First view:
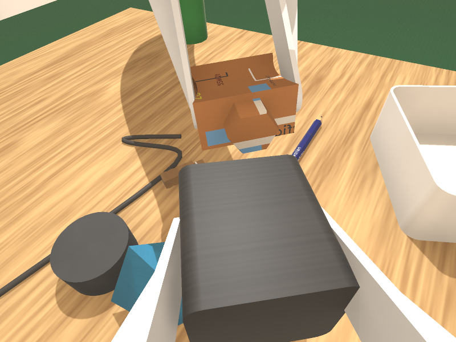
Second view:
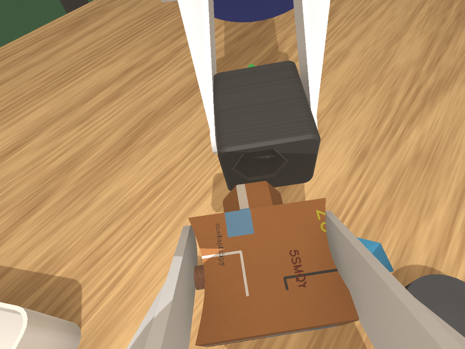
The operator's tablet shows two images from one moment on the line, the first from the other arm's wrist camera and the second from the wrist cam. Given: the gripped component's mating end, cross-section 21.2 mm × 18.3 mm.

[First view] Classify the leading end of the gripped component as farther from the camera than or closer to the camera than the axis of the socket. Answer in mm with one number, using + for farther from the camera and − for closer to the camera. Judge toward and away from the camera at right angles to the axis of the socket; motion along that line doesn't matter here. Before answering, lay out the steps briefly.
The first view: tip at (254, 134), socket at (249, 185)
The second view: tip at (251, 195), socket at (260, 165)
Let g be the gap along the axis, d the offset away from the first view's camera, and s the offset to the right in the first view
s ≈ 7.9 mm
In the first view it looks 18.8 mm out along the axis: 0.75 g - 0.66 d + 0.03 s = 18.8
In the second view it looks 9.9 mm out along the axis: 0.84 g + 0.52 d - 0.18 s = 9.9
Solving: g = 18.1 mm, d = -7.5 mm
=> -7.5
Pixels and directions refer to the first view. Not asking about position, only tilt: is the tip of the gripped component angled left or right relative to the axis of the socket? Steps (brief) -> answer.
Tip at (254, 134)
30 mm back along its center line: (237, 97)
If it were straight, that would be at (240, 97)
The difference has a component of 2.7 px left
At about 2.13 px/mm, that's 2.7 / 2.13 = 1.3 mm
Its rear end leans asin(1.3 / 30) = 2° that way, so its tip points right
=> right
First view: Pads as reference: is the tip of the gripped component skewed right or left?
right
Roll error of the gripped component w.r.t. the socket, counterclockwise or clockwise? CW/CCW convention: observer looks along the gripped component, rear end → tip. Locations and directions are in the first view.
clockwise
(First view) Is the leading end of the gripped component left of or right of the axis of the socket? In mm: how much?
right, 7.9 mm
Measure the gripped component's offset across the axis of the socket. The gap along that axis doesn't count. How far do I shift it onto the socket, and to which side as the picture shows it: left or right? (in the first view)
7.9 mm to the left
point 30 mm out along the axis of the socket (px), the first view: (235, 137)
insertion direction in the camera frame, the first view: [0.15, 0.68, -0.71]
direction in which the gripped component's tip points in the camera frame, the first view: [0.19, 0.68, -0.71]
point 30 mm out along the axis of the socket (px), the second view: (271, 233)
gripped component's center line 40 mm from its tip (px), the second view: (274, 316)
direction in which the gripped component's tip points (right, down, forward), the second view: [-0.13, -0.83, 0.54]
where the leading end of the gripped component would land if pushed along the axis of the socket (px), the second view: (245, 155)
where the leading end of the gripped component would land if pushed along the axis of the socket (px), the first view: (265, 165)
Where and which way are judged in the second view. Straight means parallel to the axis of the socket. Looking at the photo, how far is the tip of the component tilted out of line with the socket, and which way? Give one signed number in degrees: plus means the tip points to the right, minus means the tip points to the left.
-2°
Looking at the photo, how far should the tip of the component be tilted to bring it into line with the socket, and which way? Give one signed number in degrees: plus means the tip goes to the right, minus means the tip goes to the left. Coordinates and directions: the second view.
2°
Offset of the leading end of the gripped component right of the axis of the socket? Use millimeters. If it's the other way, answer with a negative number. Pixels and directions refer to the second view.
-5.3
